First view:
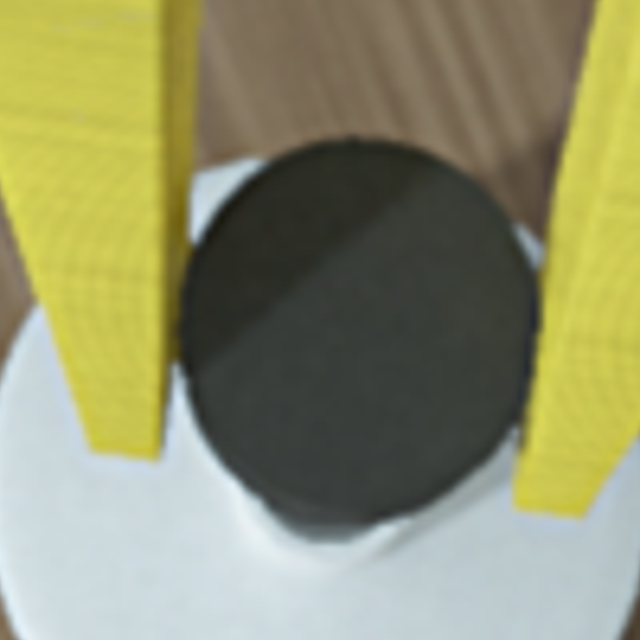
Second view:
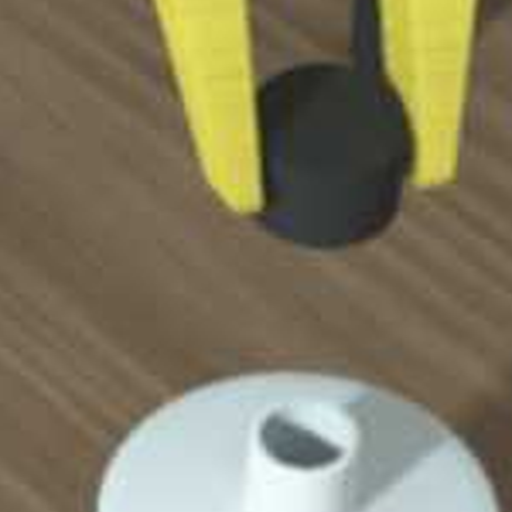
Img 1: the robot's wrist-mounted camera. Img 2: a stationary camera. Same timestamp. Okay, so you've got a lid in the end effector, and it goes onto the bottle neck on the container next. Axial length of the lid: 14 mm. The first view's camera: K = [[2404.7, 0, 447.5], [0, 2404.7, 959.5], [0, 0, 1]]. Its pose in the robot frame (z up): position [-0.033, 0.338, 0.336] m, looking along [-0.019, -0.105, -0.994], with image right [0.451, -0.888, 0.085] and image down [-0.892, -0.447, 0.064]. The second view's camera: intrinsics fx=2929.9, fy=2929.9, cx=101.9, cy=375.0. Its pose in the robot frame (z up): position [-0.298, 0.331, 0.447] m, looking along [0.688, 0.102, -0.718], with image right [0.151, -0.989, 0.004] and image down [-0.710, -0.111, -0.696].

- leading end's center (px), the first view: (347, 359)
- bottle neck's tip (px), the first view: (328, 465)
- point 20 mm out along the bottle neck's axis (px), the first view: (338, 428)
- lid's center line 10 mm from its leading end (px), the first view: (358, 336)
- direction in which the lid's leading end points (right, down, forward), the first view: [-0.10, -0.11, 0.99]
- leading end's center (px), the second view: (320, 194)
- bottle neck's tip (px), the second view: (304, 435)
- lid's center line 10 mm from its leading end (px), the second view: (327, 140)
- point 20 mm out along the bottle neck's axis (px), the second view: (312, 339)
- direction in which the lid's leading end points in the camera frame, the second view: [-0.04, 0.67, 0.74]
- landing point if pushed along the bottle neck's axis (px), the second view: (301, 435)
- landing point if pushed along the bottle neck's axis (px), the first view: (322, 464)

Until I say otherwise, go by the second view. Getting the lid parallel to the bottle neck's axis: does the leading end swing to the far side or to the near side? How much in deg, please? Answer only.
near side, 2°

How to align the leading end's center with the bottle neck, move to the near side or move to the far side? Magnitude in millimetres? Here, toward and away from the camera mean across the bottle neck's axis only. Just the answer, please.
0 mm

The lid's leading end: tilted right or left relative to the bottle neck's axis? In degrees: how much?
left, 2°
